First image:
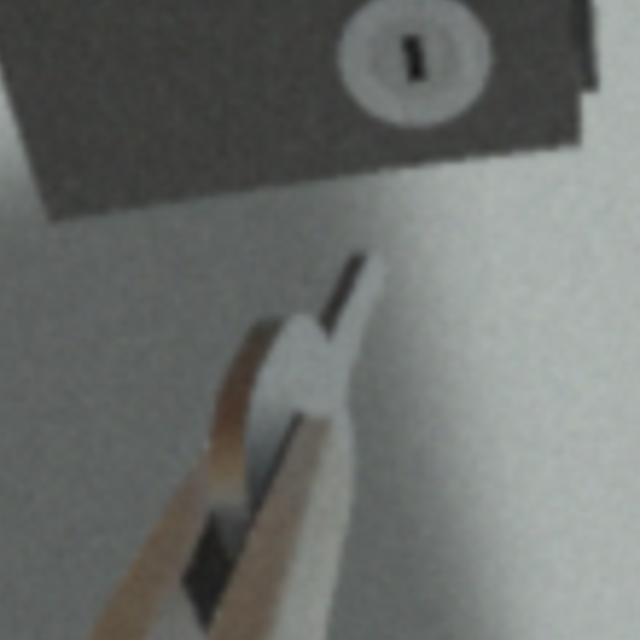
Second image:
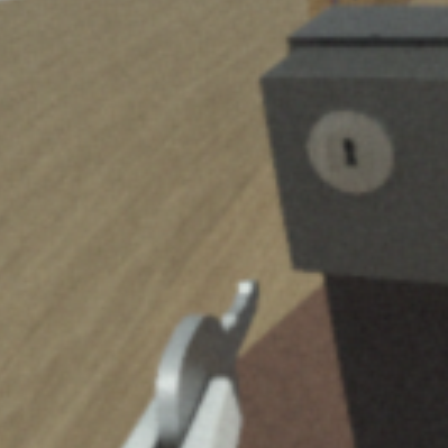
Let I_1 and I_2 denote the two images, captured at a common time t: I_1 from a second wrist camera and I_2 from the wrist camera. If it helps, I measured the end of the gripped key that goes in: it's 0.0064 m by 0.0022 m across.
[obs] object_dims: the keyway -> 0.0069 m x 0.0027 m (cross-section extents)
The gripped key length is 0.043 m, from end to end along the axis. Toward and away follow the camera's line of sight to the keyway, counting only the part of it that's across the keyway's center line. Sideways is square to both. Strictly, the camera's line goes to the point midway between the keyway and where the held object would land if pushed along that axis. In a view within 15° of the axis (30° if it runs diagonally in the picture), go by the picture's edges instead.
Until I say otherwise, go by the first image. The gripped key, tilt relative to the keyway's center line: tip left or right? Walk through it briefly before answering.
Tip at (374, 261)
20 mm back along its center line: (320, 383)
If it were straight, that would be at (356, 382)
The difference has a component of 36.0 px left
At about 10.58 px/mm, that's 36.0 / 10.58 = 3.4 mm
Its rear end leans asin(3.4 / 20) = 10° that way, so its tip points right
Answer: Right

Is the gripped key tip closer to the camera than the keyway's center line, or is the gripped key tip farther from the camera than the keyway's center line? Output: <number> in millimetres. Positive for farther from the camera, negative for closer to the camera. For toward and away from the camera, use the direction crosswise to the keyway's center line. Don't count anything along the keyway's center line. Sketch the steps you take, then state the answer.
The first image: tip at (374, 261), keyway at (414, 58)
The second image: tip at (252, 284), keyway at (350, 152)
Let g be the gap along the axis, d the offset away from the first image's camera, and s the offset to the right in the first image
s ≈ -0.7 mm
In the first image it looks 21.1 mm out along the axis: 0.45 g + 0.89 d = 21.1
In the second image it looks 28.8 mm out along the axis: 0.55 g - 0.76 d + 0.34 s = 28.8
Solving: g = 50.4 mm, d = -1.8 mm
Answer: -1.8
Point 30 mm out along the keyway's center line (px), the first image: (394, 174)
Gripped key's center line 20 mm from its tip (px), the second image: (221, 355)
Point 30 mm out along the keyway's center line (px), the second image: (295, 218)
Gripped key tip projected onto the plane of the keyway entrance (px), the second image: (351, 160)
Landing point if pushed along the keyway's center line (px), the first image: (411, 46)
